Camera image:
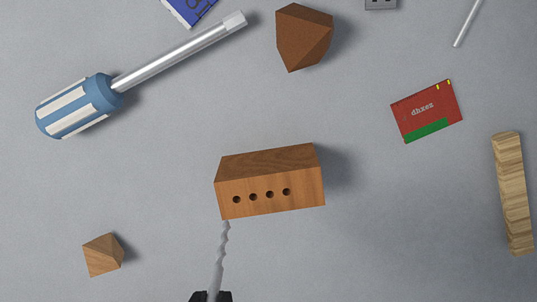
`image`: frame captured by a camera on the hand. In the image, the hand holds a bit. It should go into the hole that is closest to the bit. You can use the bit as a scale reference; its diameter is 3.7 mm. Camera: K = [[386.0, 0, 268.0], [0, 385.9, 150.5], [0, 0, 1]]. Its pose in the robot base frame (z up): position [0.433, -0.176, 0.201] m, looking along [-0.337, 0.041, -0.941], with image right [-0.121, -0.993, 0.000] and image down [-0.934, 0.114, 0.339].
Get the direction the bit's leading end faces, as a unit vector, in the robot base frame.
[0.00, 0.00, -1.00]
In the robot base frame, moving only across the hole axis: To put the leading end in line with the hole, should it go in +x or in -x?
-x
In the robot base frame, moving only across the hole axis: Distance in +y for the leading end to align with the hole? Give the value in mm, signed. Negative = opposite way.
-2.1
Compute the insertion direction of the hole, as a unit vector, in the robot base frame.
[0.00, 0.00, -1.00]
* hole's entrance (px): [236, 199]
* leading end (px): [227, 223]
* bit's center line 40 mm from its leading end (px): [214, 286]
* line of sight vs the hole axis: 27°
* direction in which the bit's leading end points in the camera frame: [0.00, -0.34, 0.94]
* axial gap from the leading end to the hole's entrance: 22.8 mm
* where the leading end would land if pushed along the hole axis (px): [232, 198]
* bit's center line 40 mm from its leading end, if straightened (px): [214, 286]
